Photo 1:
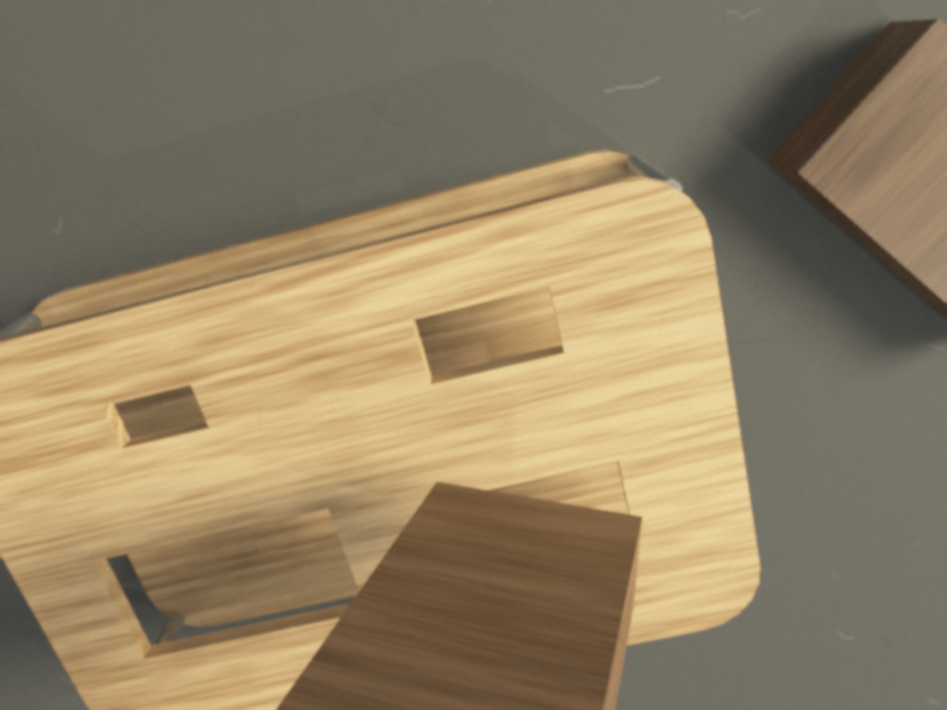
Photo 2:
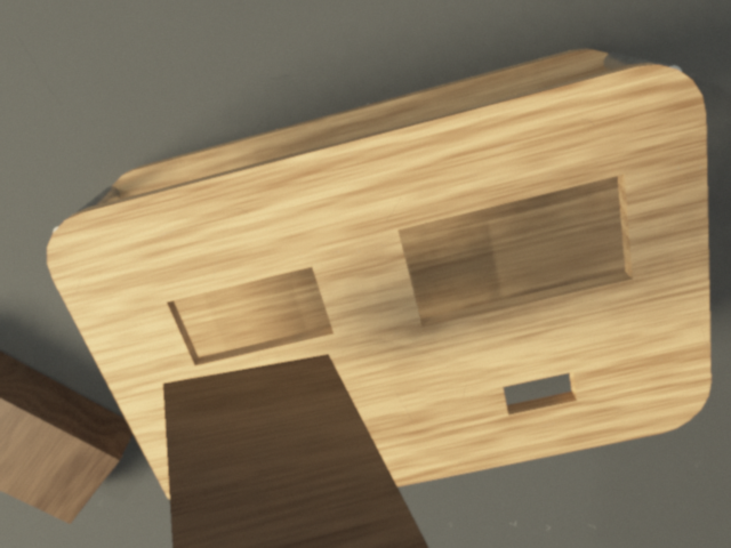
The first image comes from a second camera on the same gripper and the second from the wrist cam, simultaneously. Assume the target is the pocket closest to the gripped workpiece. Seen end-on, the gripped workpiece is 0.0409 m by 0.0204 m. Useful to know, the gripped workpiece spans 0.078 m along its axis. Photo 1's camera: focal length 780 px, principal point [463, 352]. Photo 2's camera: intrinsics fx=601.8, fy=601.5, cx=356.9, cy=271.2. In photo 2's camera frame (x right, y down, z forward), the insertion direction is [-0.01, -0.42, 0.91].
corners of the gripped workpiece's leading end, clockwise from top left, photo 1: [437, 480], [642, 515], [634, 605], [438, 565]
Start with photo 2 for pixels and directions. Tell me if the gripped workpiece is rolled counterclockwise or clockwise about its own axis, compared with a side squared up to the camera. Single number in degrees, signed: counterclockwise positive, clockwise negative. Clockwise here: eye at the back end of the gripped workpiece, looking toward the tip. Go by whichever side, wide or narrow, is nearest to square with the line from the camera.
-8
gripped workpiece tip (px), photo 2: [251, 400]
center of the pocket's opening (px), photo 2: [251, 318]
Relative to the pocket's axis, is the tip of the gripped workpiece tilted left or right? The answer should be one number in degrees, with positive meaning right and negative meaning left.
-17
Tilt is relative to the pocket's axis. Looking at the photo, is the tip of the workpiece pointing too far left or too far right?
It's pointing too far left.
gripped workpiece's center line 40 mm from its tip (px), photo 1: [473, 686]
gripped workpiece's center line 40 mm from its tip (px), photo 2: [284, 520]
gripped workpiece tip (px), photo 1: [534, 542]
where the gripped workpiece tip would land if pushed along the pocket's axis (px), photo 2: [264, 350]
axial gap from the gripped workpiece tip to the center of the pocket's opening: 23.7 mm
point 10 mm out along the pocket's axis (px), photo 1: [540, 546]
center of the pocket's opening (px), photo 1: [537, 520]
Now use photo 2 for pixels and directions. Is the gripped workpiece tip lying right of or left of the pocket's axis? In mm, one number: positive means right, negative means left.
+6.0
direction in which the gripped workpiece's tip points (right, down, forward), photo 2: [-0.31, -0.41, 0.86]
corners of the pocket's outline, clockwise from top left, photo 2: [166, 302], [312, 266], [333, 333], [194, 366]
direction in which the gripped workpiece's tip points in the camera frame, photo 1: [0.31, -0.34, 0.89]
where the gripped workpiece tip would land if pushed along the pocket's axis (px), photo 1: [526, 480]
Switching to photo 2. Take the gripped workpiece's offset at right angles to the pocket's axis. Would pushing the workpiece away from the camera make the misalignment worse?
Yes
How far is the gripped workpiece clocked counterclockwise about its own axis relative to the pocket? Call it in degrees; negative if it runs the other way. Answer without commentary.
-15
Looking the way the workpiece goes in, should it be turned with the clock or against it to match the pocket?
Against it
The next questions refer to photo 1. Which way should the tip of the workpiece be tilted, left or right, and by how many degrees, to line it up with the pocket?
Left, 17 degrees
